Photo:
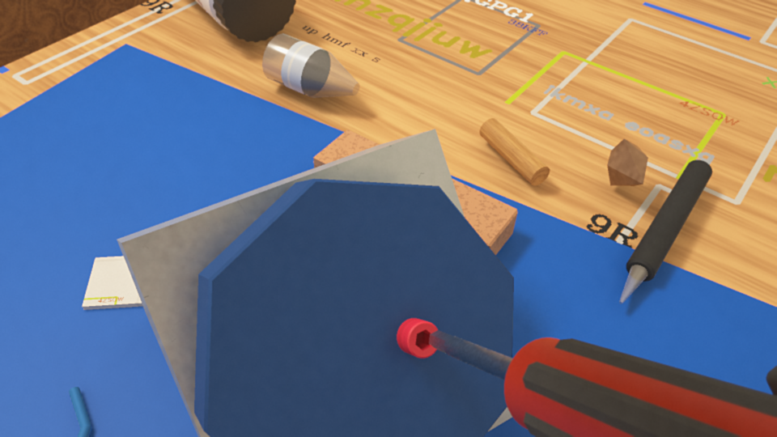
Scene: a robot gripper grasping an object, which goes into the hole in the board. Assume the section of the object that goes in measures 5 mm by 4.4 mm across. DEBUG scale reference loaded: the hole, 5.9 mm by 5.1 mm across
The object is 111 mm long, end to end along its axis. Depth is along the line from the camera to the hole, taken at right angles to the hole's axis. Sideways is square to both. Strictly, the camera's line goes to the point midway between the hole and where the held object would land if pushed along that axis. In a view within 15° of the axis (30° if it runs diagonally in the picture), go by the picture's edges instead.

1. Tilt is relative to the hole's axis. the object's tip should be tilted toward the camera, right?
yes

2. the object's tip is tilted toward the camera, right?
no
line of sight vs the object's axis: 26°
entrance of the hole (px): (424, 340)

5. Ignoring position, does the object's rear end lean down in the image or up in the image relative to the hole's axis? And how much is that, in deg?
down, 2°

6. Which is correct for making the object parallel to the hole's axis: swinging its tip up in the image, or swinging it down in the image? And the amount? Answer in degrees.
down, 2°
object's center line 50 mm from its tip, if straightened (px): (555, 379)
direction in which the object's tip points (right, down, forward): [-0.34, 0.00, 0.94]
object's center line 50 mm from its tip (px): (542, 383)

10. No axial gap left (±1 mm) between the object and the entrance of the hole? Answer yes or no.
no

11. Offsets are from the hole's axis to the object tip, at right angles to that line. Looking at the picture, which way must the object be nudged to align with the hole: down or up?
Down

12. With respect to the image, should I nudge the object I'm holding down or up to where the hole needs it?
down

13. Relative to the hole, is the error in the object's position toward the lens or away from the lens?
Away from the lens

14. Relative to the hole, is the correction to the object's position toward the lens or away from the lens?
Toward the lens
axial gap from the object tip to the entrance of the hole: 4.3 mm
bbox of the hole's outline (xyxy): [415, 329, 433, 350]
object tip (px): (436, 339)
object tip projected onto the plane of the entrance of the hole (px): (428, 336)
